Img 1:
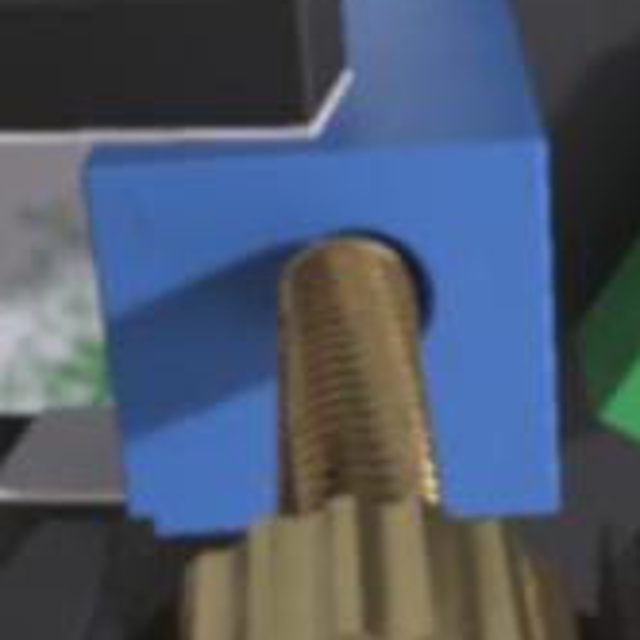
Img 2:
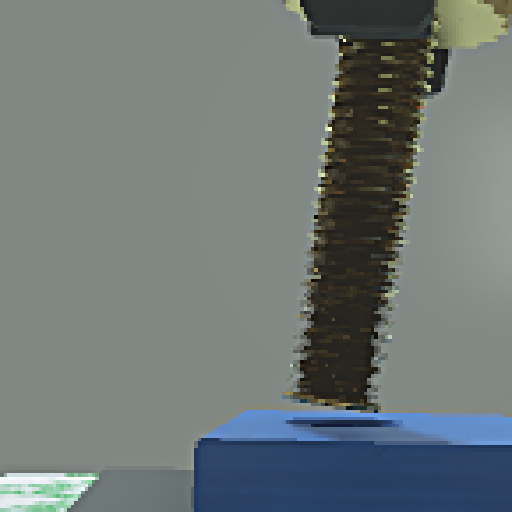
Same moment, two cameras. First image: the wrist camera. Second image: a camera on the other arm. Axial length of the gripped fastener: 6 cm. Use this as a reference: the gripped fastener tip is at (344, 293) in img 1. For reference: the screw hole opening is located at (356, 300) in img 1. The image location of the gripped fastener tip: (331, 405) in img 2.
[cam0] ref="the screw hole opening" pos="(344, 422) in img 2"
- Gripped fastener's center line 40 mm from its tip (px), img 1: (364, 596)
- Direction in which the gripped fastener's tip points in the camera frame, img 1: [-0.06, -0.46, 0.89]
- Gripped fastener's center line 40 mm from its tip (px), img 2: (383, 75)
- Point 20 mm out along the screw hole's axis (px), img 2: (350, 252)
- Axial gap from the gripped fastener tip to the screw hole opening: 2.0 mm
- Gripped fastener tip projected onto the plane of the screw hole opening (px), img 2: (330, 422)
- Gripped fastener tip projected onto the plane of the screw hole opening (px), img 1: (345, 284)
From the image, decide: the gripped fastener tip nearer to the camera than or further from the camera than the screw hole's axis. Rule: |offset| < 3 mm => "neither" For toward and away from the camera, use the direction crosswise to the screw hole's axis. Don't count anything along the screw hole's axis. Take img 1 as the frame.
neither
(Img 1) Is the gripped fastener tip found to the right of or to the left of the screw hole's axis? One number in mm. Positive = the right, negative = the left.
-1.0
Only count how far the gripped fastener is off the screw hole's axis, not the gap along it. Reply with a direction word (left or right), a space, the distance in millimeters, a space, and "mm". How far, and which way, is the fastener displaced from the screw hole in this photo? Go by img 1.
left 1.0 mm
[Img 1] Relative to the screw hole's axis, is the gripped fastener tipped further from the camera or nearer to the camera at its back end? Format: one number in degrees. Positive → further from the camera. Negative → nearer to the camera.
7
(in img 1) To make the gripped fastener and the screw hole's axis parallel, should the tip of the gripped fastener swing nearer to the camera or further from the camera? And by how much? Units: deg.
Further, 7°
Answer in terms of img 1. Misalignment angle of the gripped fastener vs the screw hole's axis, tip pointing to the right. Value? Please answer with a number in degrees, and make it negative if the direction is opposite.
-4
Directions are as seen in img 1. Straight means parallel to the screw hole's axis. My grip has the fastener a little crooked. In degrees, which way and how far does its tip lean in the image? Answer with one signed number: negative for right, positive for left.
4°
